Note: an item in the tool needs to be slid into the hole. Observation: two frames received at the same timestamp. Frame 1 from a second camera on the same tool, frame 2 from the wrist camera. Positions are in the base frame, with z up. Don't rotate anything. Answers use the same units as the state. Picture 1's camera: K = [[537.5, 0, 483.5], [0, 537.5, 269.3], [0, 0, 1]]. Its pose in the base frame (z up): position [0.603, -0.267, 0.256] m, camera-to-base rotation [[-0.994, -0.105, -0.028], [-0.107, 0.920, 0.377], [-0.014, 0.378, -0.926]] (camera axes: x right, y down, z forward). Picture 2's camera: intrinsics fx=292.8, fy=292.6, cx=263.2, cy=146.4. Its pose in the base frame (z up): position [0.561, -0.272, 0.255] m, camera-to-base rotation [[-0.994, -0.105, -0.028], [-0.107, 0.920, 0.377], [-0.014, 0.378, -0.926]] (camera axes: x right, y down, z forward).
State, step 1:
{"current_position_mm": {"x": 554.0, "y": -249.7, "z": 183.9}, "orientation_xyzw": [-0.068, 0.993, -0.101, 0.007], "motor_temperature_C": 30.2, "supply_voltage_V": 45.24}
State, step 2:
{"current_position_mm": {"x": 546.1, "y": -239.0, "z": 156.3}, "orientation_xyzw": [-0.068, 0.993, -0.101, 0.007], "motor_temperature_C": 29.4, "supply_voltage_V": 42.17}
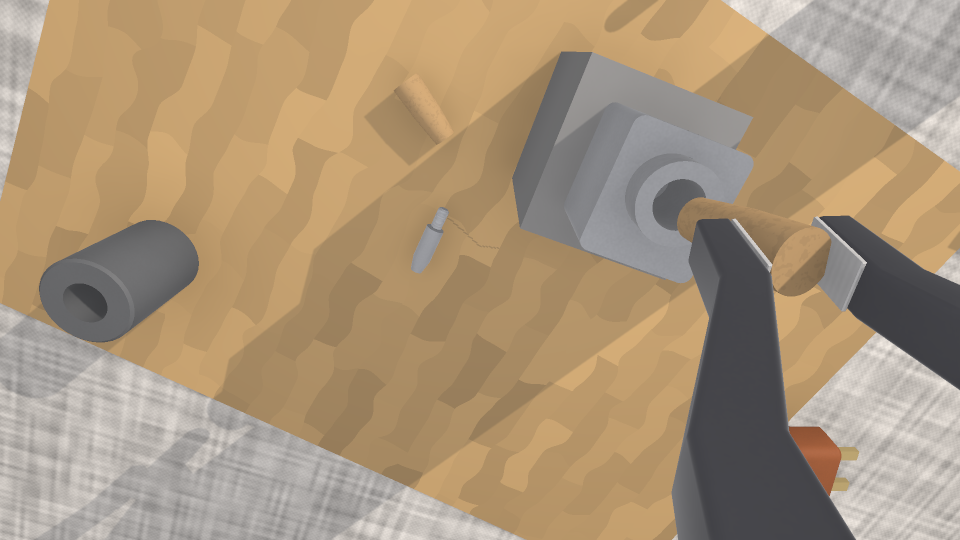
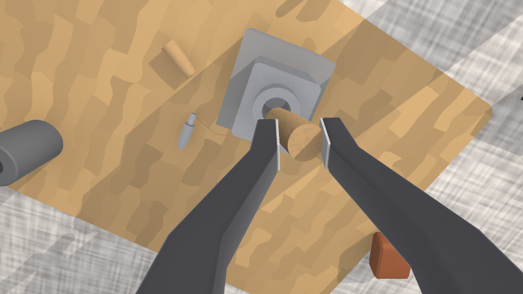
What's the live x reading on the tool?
546.1
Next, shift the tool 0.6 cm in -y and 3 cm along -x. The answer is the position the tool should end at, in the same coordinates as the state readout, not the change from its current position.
{"x": 516.1, "y": -245.0, "z": 156.3}
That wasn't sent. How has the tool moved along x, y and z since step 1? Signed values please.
{"x": -7.9, "y": 10.7, "z": -27.6}
